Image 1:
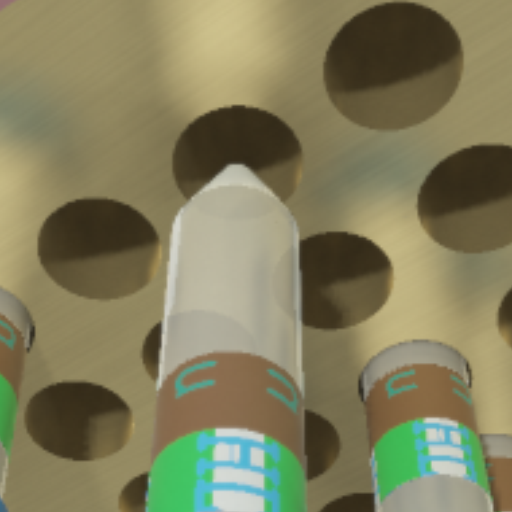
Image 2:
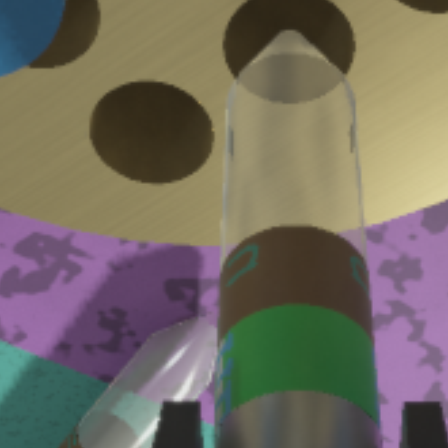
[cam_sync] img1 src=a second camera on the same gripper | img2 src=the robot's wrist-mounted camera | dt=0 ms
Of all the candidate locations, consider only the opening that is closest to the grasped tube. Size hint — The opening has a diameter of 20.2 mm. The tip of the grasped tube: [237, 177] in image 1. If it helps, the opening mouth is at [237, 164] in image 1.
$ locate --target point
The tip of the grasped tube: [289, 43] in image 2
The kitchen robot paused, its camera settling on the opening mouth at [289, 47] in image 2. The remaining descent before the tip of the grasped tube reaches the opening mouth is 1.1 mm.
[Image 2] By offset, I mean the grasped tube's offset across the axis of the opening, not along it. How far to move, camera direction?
1.4 mm away from the camera.
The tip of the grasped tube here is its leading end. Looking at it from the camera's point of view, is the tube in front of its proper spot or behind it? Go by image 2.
front
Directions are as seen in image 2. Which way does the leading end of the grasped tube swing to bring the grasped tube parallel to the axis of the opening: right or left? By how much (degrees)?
right, 1.3°
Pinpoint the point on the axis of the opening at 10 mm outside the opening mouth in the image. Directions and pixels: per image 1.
[238, 202]
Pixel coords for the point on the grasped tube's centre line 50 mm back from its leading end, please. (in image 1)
[230, 393]
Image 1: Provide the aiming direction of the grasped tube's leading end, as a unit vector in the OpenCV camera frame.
[0.03, -0.71, 0.70]
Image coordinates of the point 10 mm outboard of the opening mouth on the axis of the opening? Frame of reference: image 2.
[288, 85]
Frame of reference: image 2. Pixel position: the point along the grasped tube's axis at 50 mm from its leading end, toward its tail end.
[294, 267]
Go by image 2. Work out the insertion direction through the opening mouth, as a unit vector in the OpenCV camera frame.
[0.01, -0.72, 0.69]
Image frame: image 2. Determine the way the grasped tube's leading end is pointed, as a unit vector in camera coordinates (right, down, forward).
[-0.01, -0.73, 0.69]
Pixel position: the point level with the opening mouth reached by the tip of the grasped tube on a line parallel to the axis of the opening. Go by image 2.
[289, 39]
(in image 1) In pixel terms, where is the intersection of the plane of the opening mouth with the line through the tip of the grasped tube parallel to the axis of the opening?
[237, 173]
